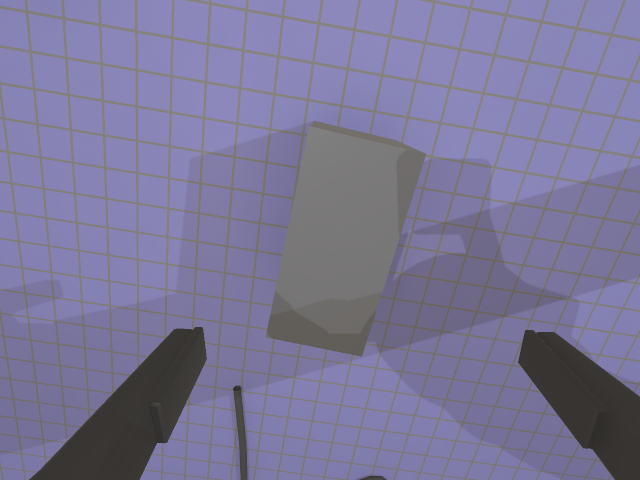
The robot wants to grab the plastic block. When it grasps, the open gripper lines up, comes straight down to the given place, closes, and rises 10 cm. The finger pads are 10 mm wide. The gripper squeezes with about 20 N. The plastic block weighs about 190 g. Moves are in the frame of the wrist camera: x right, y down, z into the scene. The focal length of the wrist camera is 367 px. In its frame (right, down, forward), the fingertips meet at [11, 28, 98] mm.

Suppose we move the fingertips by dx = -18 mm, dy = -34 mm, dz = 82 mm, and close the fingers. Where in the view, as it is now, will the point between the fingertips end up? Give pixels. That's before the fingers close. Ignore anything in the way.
[306, 226]

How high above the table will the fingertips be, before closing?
16 mm

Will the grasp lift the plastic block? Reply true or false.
true

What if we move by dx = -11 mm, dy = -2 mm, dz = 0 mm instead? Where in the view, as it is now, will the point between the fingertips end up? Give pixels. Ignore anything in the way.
[322, 337]

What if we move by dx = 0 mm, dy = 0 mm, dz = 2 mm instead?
[361, 342]
